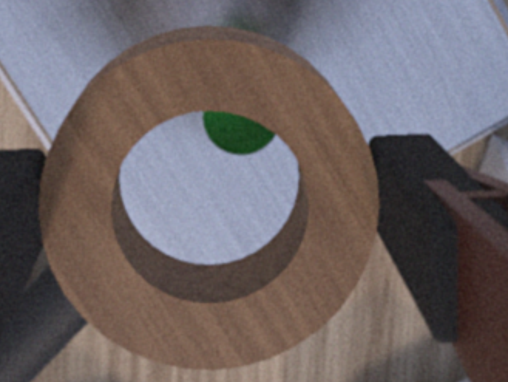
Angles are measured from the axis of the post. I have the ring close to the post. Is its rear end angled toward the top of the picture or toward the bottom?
Top

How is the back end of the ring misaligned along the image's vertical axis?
Tilted up

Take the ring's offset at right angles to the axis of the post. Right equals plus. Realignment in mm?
4.6 mm

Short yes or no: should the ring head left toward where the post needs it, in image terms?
No
